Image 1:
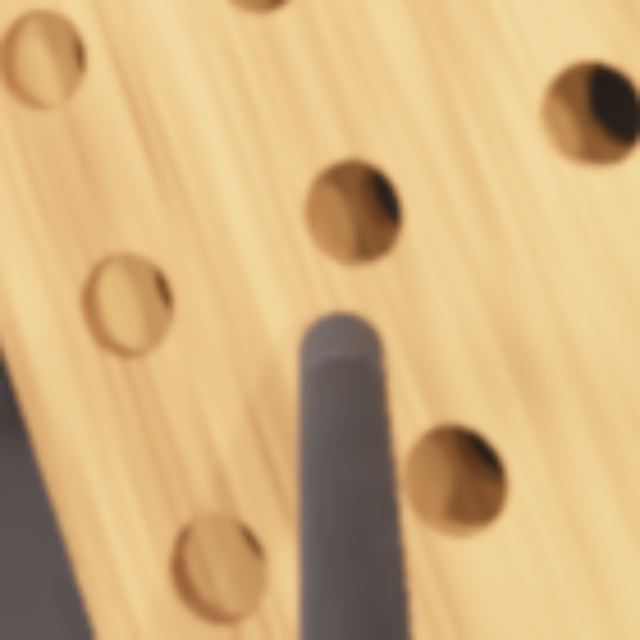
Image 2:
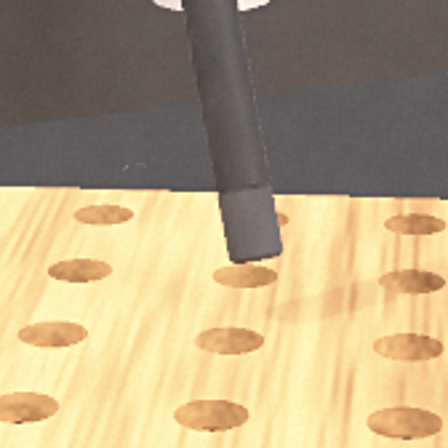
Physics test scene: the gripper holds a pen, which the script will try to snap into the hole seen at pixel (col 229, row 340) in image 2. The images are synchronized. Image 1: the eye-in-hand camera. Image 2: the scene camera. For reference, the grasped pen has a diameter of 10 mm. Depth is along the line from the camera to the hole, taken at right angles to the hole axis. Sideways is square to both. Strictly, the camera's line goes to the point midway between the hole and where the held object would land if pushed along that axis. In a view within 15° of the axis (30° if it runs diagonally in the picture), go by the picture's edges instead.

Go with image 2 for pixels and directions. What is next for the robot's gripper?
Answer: Swing the pen's rear end 10.8° right and 18.7° toward the camera, pivoting on its leading end. Shift the pen 5 mm left and 13 mm toward the camera. Then slide it straight in.
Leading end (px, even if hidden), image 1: [341, 350]
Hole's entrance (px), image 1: [353, 212]
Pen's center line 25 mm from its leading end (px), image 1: [346, 449]
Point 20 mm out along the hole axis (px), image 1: [300, 236]
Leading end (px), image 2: [257, 260]
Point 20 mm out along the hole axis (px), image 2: [229, 233]
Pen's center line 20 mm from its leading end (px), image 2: [236, 150]
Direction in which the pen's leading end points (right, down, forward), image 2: [0.19, 0.98, 0.11]
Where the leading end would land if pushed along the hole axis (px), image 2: [256, 313]
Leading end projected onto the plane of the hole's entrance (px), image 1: [367, 334]
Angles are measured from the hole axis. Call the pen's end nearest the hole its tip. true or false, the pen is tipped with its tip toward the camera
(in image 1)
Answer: false
